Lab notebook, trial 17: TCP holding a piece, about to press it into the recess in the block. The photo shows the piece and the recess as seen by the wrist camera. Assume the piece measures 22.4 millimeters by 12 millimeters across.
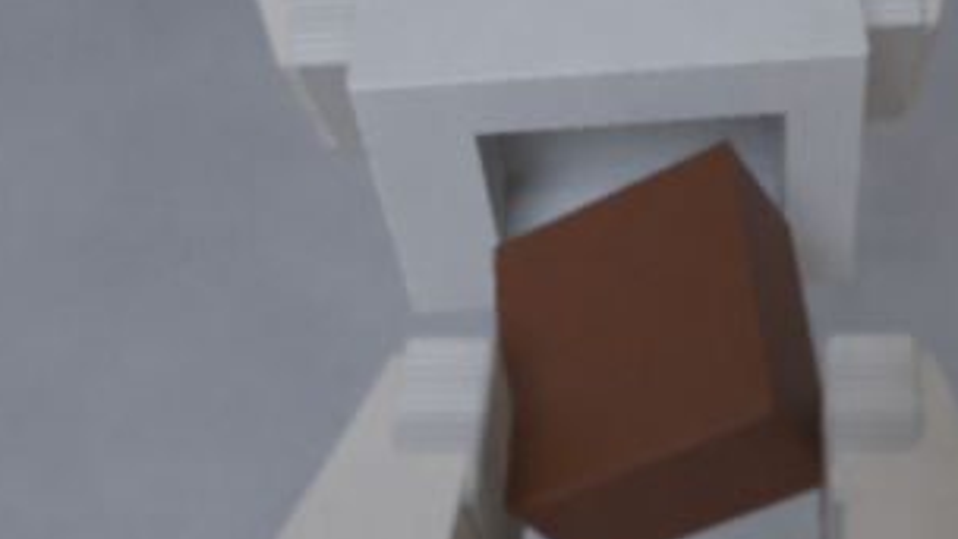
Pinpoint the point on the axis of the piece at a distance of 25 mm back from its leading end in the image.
[671, 473]
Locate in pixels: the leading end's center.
[642, 231]
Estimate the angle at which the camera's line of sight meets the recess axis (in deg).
45 degrees
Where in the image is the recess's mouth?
[638, 192]
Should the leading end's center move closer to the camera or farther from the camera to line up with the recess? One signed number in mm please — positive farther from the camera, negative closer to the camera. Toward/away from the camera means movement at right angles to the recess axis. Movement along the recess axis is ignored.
2.9
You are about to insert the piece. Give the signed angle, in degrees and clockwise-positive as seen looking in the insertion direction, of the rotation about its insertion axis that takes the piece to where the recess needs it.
+26°
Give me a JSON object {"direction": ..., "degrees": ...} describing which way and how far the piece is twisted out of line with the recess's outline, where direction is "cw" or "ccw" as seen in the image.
{"direction": "ccw", "degrees": 26}
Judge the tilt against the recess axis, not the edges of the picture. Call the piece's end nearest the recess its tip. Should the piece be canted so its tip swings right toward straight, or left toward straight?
Right
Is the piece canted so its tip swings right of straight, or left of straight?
Left
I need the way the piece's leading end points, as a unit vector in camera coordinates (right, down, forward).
[-0.13, -0.82, 0.56]
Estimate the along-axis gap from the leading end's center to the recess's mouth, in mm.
7.7 mm
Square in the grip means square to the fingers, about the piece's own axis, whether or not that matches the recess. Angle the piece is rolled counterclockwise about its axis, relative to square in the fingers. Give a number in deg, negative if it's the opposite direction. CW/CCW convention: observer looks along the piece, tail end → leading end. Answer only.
26
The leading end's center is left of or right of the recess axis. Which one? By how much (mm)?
right, 0.1 mm
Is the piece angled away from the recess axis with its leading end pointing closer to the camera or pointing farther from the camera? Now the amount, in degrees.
closer, 1 degree
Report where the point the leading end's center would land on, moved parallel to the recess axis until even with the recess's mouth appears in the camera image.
[638, 168]
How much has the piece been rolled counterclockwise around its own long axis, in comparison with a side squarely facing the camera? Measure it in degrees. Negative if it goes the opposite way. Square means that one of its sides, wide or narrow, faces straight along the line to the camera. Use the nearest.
25
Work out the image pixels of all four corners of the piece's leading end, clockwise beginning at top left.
[502, 243], [723, 141], [780, 219], [570, 311]
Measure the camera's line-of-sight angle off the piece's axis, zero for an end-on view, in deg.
47 degrees
